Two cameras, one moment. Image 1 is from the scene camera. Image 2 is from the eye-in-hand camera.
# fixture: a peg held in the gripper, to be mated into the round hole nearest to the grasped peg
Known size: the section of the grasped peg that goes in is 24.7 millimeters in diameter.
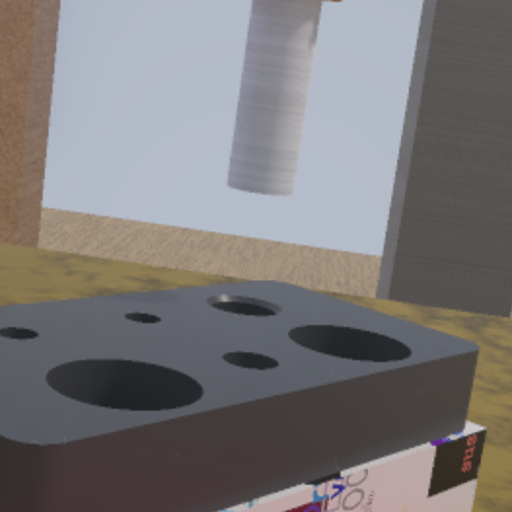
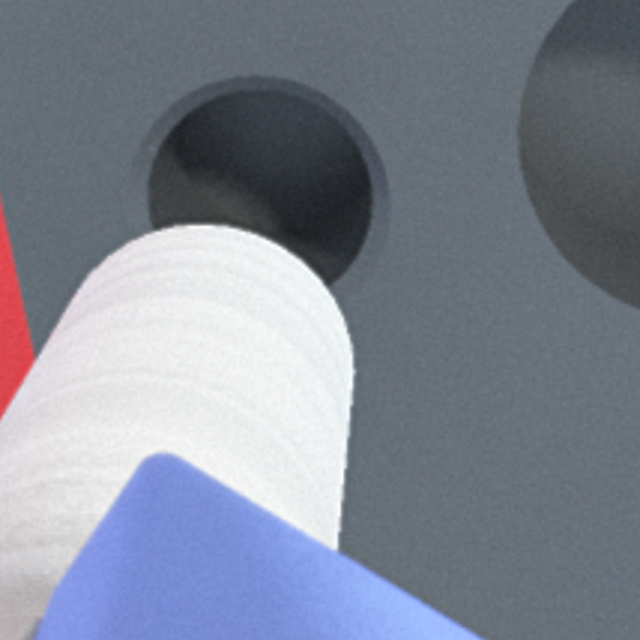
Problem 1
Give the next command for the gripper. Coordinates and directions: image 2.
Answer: It's lined up and straight, so guide it straight in.
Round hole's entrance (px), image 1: (244, 305)
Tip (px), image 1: (259, 189)
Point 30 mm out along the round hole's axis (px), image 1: (254, 226)
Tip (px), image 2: (204, 368)
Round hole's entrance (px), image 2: (258, 205)
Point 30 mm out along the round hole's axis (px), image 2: (225, 306)
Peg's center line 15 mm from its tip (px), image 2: (178, 450)
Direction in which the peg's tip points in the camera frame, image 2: [0.04, -0.17, 0.99]
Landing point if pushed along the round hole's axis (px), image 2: (258, 205)
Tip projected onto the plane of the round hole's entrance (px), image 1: (244, 305)
